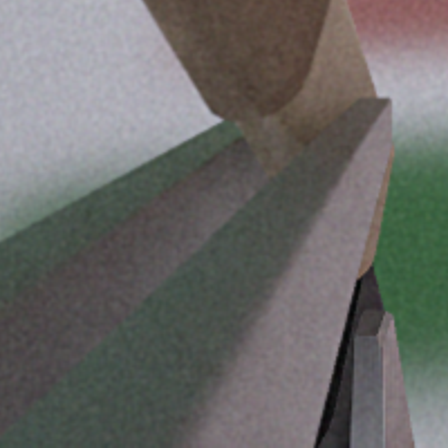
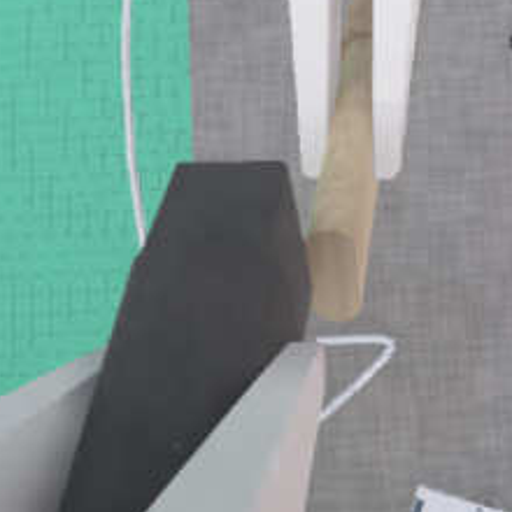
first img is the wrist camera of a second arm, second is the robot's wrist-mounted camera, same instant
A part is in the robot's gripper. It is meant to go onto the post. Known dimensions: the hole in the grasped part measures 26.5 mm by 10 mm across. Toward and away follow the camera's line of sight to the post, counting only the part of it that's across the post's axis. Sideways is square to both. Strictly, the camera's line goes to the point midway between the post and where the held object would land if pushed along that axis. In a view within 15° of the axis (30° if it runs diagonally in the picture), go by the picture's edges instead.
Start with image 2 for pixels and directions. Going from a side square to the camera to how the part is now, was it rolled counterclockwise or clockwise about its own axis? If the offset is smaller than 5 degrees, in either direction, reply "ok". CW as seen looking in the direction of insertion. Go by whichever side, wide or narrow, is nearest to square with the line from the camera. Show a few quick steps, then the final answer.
Across its leading end, its midline runs from (196, 231) to (301, 230)
Square to the camera, that would run from (195, 219) to (301, 241)
So it's rolled about 20° counterclockwise
Answer: Counterclockwise
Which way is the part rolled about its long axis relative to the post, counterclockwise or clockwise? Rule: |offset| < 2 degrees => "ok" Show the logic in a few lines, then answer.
Across its leading end, its midline runs from (196, 231) to (301, 230)
Matched to the post, that would run from (196, 230) to (302, 230)
So it's rolled about 1° counterclockwise
Answer: ok
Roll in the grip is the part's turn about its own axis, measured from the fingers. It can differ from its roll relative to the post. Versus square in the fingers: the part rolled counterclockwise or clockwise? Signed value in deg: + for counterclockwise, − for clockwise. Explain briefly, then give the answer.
Across its leading end, its midline runs from (196, 231) to (301, 230)
Square in the fingers, that would run from (196, 231) to (301, 230)
So it's rolled about 0°
Answer: 0
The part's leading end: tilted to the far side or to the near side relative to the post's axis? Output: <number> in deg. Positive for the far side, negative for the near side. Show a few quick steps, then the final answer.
If it were straight, the part would be seen about 51° from end-on
It's seen about 53° from end-on
Its tail end leans 53 - 51 = 2° to the far side, so its leading end points to the near side
Answer: -2
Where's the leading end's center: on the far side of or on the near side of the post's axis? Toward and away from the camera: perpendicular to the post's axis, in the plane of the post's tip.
Near side
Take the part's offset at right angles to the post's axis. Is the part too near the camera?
Yes
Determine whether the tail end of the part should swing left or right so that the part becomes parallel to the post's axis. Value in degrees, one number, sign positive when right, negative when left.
-1
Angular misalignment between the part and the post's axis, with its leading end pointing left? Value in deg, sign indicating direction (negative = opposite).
+1
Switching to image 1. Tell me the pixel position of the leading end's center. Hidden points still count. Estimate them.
(262, 299)
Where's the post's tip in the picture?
(359, 201)
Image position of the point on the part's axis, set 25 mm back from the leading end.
(299, 339)
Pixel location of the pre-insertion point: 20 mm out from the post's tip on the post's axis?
(378, 245)
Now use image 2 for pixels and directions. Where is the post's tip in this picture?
(333, 277)
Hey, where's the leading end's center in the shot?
(249, 230)
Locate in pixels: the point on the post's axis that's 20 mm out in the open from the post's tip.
(315, 381)
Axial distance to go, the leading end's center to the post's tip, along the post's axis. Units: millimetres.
1.7 mm
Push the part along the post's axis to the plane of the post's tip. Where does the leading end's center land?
(251, 222)
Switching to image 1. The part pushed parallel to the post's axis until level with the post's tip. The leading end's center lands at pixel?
(259, 295)
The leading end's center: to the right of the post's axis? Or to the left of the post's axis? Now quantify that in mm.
19.5 mm left
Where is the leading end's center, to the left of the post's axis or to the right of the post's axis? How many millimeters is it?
19.5 mm left
